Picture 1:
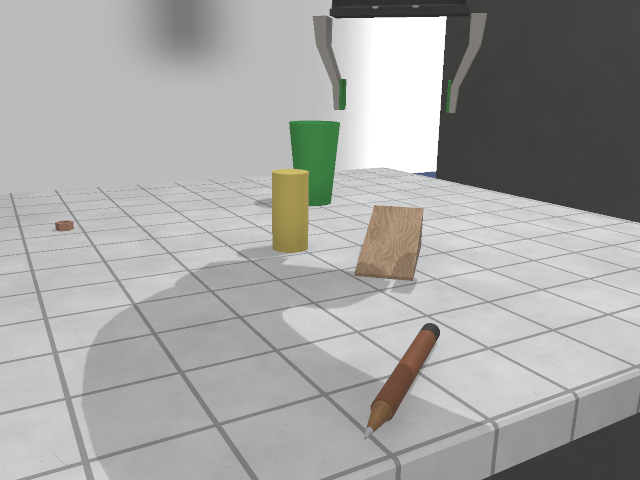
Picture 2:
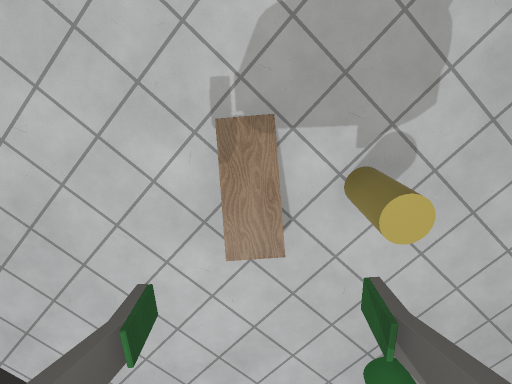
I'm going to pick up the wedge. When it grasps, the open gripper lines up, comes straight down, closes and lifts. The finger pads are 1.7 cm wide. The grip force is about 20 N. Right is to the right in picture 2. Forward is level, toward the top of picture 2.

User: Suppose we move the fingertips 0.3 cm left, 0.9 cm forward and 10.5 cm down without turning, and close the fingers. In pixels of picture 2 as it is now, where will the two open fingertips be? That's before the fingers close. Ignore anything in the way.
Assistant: (196, 201) and (312, 197)

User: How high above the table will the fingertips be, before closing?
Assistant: 3.0 cm

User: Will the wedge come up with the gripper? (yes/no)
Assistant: no

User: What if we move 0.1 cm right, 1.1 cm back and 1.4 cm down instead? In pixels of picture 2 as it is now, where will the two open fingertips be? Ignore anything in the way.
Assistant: (169, 297) and (350, 292)
